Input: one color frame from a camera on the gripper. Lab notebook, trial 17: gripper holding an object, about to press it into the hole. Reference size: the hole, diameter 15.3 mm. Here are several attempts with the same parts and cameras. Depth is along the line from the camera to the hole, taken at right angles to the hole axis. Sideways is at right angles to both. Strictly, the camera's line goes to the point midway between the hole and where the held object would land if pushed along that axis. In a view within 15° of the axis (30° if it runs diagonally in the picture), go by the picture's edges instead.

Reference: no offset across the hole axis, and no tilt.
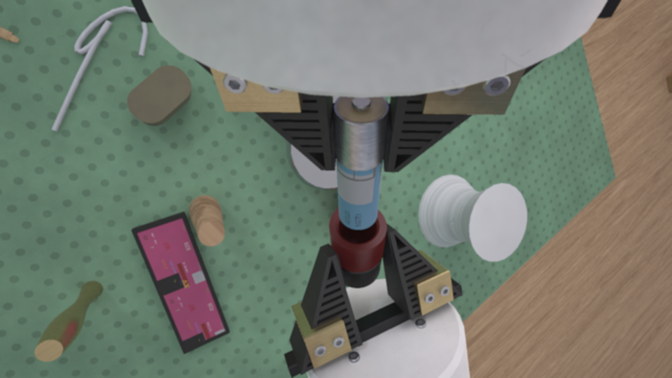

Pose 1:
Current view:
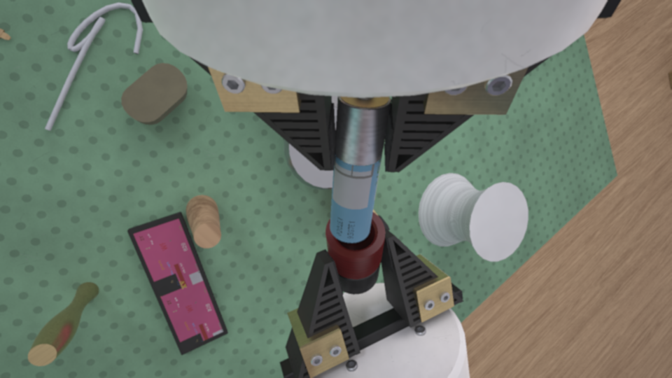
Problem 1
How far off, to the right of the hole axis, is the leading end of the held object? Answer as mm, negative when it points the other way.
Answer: -2.0
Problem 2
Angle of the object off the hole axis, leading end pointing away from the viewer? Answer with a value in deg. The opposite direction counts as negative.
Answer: -14
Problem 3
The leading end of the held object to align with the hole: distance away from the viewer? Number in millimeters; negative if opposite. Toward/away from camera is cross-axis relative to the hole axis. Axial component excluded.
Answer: 2.7
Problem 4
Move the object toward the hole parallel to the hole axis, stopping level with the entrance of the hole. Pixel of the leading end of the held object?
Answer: x=349, y=237
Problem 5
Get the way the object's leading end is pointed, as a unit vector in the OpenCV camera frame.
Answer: [-0.05, 0.77, 0.63]
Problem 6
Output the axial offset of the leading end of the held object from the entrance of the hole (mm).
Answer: 6.5 mm

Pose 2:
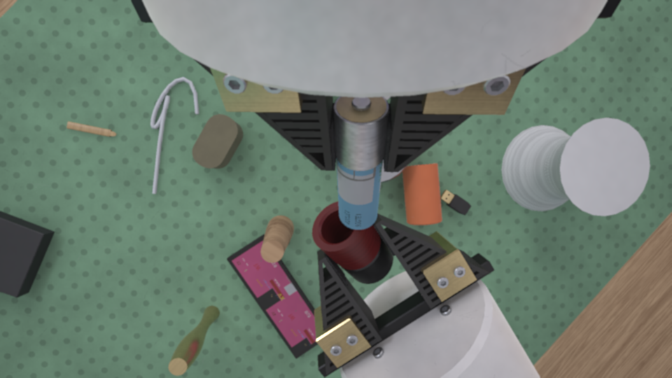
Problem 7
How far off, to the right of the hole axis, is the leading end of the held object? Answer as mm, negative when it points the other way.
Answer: 9.0
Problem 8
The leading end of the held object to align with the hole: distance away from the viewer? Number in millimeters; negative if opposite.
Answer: 6.4
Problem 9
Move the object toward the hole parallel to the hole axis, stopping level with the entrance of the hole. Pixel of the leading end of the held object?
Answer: x=362, y=219
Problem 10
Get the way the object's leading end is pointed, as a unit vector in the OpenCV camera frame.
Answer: [0.04, 0.61, 0.79]
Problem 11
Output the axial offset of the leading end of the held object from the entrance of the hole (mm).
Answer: 4.6 mm
